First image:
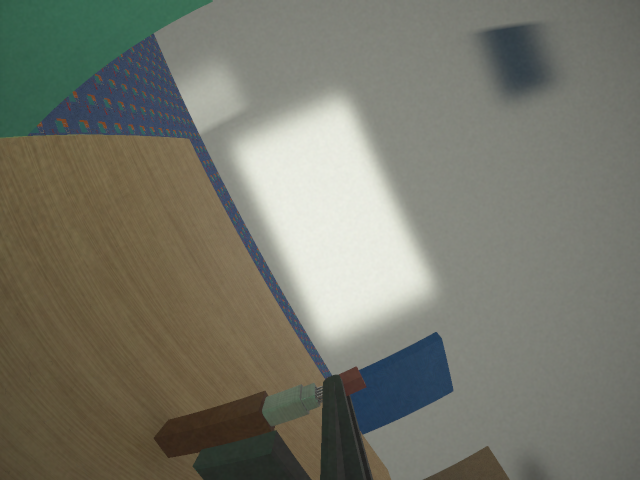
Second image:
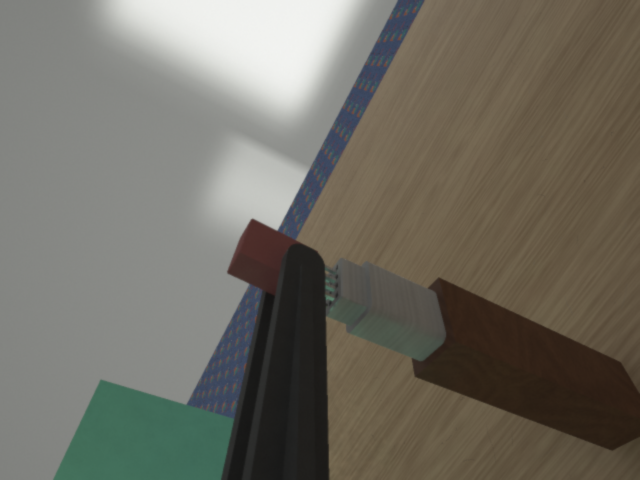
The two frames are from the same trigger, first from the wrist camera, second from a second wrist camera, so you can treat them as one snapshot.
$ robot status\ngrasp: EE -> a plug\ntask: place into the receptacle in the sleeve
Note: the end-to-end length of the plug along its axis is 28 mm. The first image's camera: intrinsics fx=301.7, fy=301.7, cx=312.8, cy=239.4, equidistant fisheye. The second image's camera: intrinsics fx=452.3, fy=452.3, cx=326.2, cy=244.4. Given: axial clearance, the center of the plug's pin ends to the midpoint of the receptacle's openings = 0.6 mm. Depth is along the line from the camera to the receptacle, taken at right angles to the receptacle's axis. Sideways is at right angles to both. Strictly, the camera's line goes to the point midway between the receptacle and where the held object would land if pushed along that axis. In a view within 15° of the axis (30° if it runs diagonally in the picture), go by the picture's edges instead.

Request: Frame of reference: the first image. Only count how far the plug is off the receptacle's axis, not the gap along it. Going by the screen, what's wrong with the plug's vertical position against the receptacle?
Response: It's low
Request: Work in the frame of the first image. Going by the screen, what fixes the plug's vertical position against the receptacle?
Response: Bring it higher
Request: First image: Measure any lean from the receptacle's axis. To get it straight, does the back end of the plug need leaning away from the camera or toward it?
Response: Toward the camera
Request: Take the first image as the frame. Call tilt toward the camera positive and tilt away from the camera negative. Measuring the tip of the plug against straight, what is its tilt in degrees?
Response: +4°
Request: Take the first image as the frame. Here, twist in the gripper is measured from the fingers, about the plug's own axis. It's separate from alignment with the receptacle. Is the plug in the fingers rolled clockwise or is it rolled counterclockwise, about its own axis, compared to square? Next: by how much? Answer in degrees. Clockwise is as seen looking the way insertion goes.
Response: 0°
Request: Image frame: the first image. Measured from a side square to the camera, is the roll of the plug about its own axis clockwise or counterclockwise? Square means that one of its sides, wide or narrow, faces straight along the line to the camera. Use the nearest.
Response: Counterclockwise
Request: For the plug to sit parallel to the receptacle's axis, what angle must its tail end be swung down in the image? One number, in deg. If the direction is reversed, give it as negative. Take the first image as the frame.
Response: 1
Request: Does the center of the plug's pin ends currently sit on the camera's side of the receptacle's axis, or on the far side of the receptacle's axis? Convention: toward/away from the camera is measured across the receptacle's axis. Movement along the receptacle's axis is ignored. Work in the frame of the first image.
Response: Camera's side
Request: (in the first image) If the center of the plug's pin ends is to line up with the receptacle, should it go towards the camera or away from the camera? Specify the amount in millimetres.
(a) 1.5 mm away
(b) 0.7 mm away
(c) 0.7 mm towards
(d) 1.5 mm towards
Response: a
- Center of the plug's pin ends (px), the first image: (318, 395)
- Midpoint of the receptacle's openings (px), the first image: (317, 394)
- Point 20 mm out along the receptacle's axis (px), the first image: (348, 381)
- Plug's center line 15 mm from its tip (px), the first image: (341, 385)
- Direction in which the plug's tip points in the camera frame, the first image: [-0.91, 0.42, -0.05]
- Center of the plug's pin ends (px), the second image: (331, 289)
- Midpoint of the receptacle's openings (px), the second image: (333, 285)
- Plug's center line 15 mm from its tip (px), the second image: (282, 265)
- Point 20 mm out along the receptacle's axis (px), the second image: (267, 258)
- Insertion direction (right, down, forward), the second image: [0.87, 0.39, 0.30]
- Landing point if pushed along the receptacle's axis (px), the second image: (333, 289)
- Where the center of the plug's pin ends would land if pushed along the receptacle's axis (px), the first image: (317, 395)
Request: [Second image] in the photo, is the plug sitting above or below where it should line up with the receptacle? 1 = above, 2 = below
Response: 2
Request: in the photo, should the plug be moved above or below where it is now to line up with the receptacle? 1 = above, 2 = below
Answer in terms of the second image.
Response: 1
